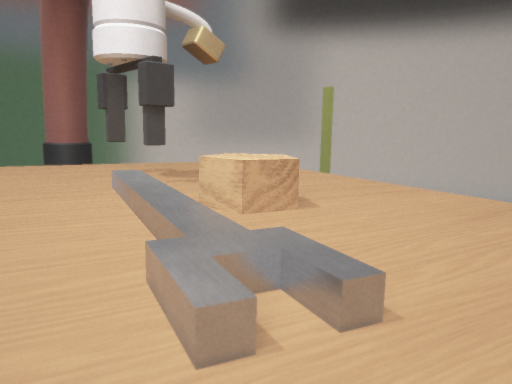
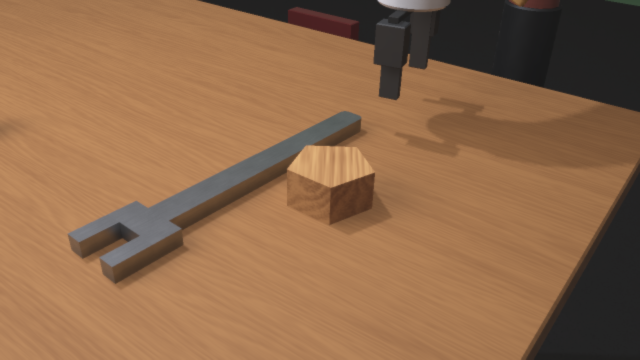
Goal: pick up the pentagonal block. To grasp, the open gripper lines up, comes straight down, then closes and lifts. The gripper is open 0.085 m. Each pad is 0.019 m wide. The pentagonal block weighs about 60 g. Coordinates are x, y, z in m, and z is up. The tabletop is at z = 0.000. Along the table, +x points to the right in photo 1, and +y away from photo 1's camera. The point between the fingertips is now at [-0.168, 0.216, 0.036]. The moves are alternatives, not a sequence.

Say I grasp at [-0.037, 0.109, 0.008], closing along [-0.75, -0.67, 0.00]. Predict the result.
A finger hits the pentagonal block on the way in.

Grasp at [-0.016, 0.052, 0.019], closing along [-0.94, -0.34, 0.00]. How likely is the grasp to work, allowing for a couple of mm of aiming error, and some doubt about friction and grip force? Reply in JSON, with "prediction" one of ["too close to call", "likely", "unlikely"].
{"prediction": "unlikely"}

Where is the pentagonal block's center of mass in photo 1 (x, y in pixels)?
[250, 180]

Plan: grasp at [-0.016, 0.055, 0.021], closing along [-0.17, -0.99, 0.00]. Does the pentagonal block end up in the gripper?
No

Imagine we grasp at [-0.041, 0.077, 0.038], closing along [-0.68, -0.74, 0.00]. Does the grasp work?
No

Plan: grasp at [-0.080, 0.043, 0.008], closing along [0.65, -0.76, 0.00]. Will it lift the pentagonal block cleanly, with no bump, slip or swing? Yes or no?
No

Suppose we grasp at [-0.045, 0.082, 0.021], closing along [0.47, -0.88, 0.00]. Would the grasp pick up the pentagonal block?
Yes.

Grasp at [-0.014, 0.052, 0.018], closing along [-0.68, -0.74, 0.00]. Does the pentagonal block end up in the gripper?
No

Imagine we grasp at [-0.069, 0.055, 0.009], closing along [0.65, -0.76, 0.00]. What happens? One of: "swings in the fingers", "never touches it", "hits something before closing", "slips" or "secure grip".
secure grip

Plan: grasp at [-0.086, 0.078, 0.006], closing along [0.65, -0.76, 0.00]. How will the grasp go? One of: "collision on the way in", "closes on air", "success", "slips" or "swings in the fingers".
collision on the way in
